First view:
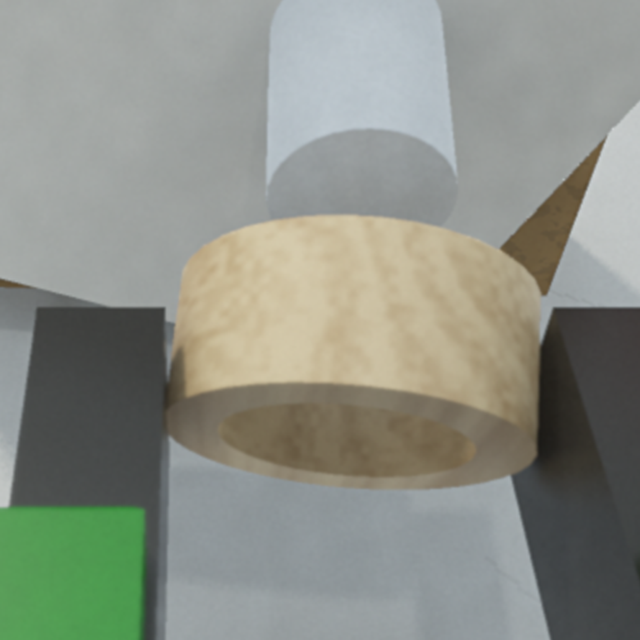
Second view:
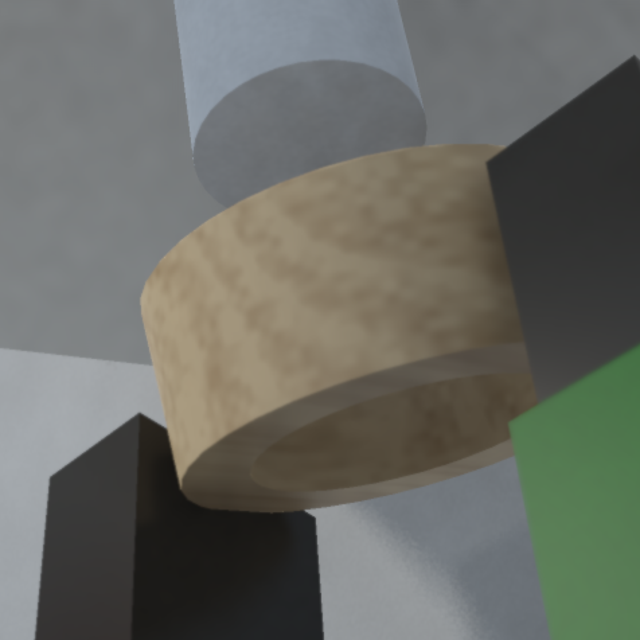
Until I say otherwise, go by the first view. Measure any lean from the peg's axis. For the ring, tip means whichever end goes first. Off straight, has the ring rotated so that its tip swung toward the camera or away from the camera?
Toward the camera
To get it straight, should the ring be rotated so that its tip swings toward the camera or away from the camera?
Away from the camera
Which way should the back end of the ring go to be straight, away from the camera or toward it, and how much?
Toward the camera, 14 degrees.
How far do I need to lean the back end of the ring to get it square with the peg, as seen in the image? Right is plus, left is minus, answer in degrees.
6°
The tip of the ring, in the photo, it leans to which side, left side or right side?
right
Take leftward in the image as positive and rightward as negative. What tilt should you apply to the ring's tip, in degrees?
6°
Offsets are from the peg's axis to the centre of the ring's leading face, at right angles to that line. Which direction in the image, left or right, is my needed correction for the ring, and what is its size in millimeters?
Right, 1 mm
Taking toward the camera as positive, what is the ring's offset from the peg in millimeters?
-4 mm
